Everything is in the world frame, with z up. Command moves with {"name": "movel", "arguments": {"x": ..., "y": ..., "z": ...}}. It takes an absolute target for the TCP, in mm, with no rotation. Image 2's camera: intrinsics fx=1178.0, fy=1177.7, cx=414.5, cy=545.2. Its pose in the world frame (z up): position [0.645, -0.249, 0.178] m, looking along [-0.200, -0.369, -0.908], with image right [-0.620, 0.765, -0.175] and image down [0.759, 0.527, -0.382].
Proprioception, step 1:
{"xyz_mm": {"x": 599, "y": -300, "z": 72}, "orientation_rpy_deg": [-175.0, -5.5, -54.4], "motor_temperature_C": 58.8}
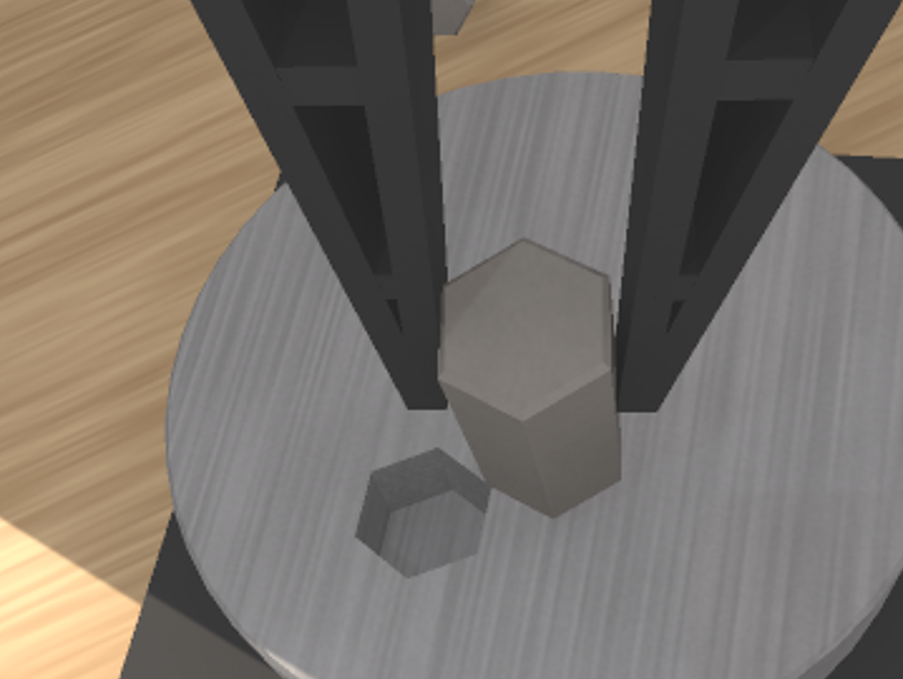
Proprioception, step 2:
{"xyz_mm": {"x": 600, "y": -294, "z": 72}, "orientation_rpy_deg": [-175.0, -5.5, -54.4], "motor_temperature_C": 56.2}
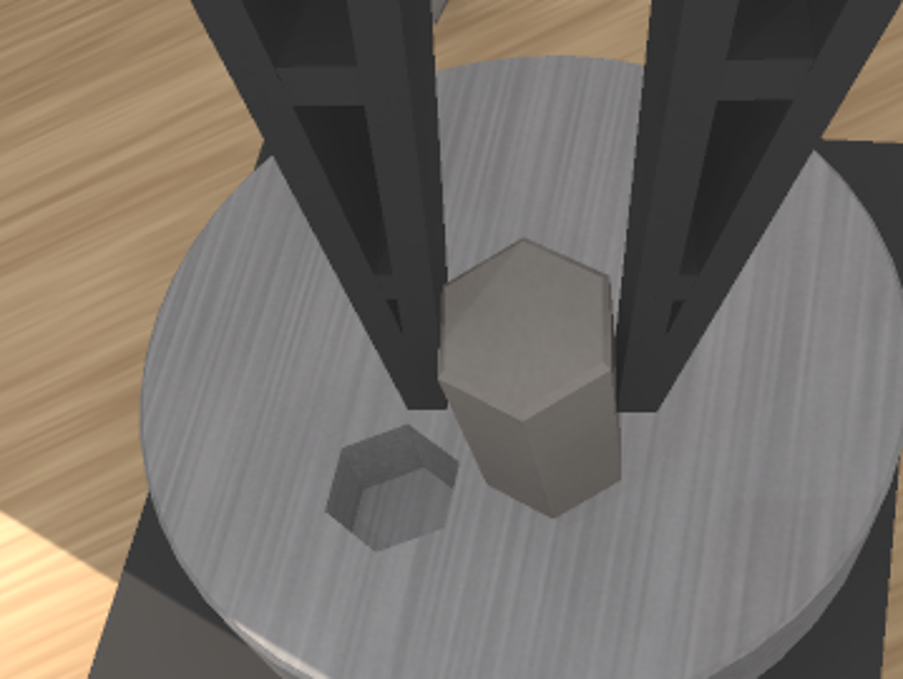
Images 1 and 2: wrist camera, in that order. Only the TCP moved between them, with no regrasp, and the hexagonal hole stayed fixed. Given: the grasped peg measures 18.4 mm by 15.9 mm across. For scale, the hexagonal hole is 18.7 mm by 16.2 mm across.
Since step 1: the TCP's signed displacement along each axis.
{"x": 1, "y": 6, "z": 0}
